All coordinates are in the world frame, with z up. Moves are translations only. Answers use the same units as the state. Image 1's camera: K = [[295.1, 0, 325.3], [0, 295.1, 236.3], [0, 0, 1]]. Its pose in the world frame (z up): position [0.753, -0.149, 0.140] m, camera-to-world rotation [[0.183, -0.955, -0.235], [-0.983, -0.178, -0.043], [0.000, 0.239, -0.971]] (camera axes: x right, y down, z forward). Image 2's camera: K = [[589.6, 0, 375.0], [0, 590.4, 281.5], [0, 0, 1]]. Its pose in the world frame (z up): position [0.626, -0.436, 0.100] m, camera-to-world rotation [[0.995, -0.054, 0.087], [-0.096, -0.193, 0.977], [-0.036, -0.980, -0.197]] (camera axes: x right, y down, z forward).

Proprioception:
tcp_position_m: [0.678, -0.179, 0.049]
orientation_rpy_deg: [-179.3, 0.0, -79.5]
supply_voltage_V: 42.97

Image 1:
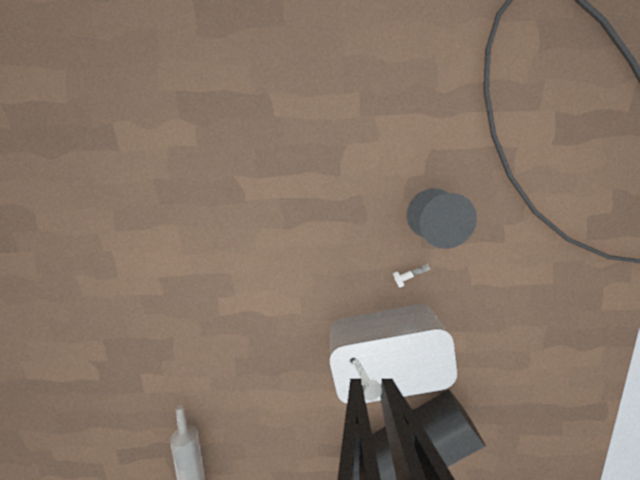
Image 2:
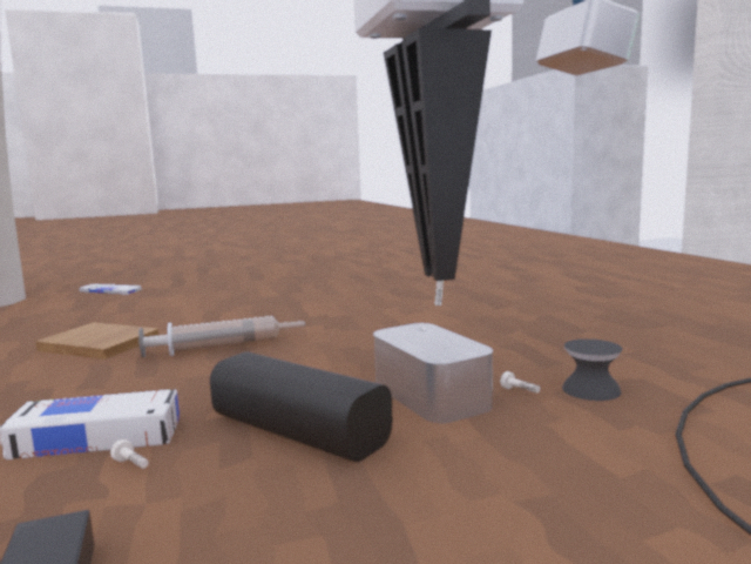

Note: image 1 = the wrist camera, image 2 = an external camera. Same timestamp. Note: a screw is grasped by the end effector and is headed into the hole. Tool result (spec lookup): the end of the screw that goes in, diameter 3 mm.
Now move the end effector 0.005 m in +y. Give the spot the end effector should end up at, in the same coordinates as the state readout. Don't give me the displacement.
[0.678, -0.174, 0.049]
